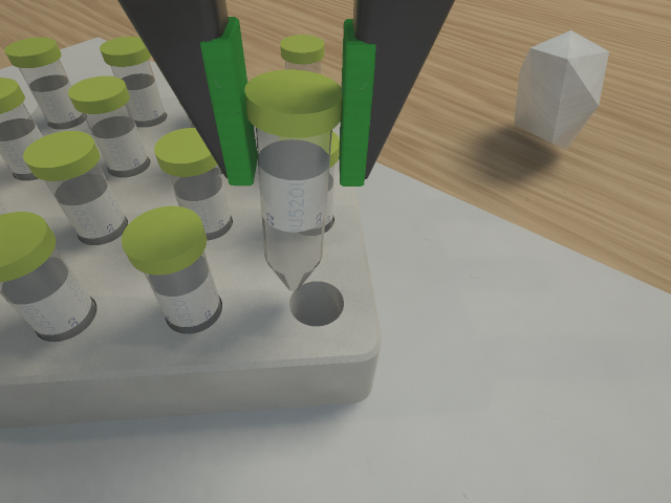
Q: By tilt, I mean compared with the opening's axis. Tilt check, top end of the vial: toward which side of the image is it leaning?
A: Right
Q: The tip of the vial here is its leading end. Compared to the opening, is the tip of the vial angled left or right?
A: Left.
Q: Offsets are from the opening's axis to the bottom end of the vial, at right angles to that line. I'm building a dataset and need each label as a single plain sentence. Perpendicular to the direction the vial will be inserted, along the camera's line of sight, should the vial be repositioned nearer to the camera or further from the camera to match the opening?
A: It should be repositioned nearer to the camera.
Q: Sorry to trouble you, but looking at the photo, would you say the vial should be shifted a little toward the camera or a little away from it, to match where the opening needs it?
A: toward
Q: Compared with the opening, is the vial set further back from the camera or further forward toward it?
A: Further back
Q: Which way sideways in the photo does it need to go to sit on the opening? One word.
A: right
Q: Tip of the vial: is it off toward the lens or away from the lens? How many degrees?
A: Toward the lens, 1.9°
